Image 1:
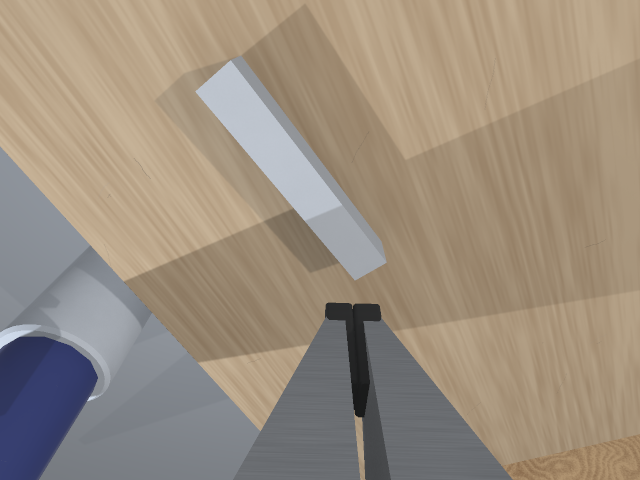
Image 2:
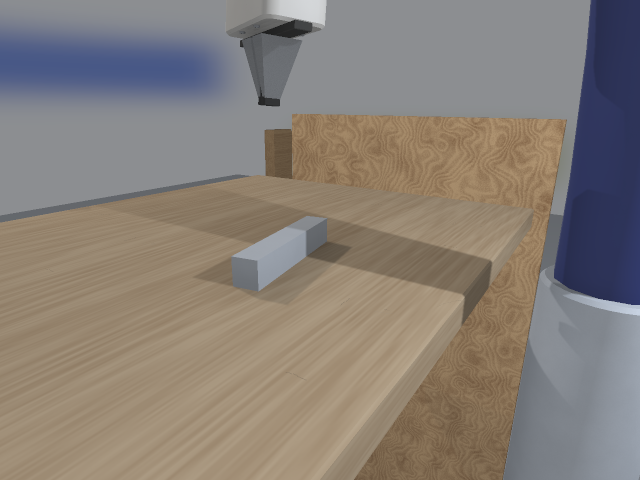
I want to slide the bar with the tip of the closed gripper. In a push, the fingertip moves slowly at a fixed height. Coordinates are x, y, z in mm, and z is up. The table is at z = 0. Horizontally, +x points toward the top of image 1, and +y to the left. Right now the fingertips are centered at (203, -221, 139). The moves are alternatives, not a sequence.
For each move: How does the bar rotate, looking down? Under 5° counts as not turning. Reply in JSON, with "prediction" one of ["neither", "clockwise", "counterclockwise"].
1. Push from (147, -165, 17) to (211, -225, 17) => {"prediction": "counterclockwise"}
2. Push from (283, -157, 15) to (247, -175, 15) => {"prediction": "neither"}
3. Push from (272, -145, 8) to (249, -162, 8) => {"prediction": "neither"}
